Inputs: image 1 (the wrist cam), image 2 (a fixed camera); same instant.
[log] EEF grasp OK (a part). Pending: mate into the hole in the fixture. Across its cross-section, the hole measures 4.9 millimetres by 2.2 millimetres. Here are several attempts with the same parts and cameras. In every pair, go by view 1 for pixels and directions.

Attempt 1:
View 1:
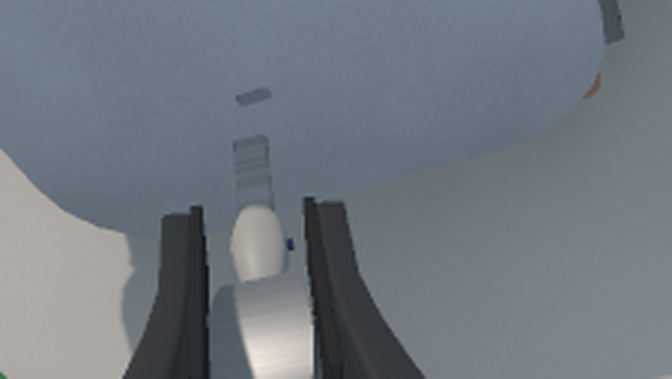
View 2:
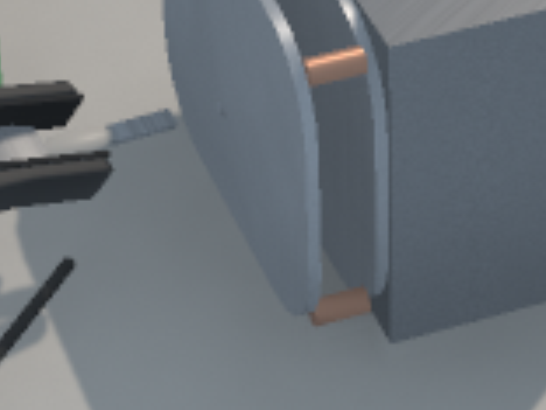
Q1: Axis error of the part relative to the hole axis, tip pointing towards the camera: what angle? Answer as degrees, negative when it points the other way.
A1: -6

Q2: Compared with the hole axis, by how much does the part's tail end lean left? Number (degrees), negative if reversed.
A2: -5

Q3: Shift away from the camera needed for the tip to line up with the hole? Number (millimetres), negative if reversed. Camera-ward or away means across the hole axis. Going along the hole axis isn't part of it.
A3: 2.3

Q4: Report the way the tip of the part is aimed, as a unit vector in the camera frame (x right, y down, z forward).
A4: [-0.08, -0.73, 0.68]

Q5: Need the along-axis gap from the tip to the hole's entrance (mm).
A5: 10.3

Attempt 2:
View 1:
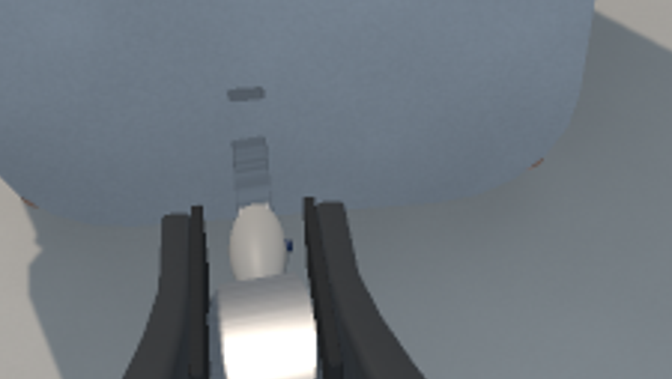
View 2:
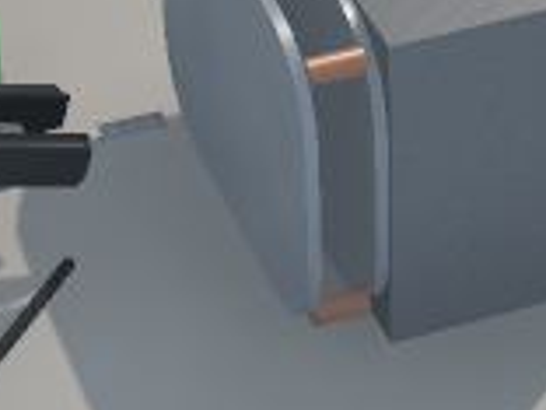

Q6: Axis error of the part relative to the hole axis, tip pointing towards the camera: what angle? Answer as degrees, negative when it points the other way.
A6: -1

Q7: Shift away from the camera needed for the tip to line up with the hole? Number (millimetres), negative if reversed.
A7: 1.7

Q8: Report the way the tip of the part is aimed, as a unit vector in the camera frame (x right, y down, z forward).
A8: [-0.08, -0.72, 0.69]

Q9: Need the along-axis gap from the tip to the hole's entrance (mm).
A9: 11.8

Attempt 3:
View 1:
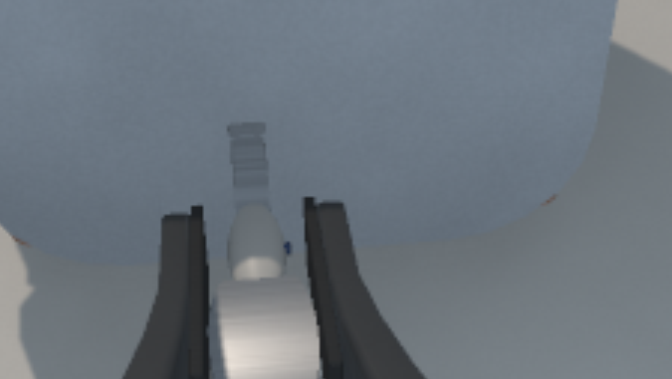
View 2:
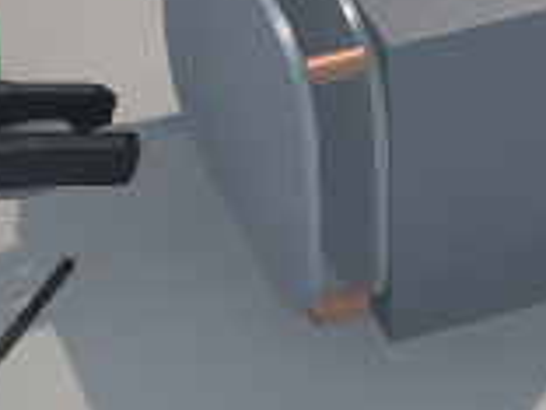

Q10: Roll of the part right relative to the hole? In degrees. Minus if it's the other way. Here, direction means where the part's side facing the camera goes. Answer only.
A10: 0

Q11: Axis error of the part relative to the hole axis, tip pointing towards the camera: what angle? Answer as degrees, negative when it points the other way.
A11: 0

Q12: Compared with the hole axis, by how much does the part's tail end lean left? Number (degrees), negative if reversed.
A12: 0

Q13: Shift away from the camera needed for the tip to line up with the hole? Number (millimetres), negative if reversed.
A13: 0.0

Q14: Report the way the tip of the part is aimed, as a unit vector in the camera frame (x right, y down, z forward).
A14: [-0.08, -0.73, 0.68]

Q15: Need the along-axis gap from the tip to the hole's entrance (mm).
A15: 2.4
